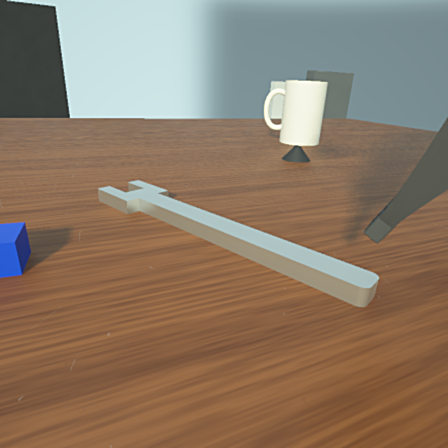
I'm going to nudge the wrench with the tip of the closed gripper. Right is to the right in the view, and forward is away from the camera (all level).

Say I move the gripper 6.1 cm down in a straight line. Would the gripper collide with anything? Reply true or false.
true
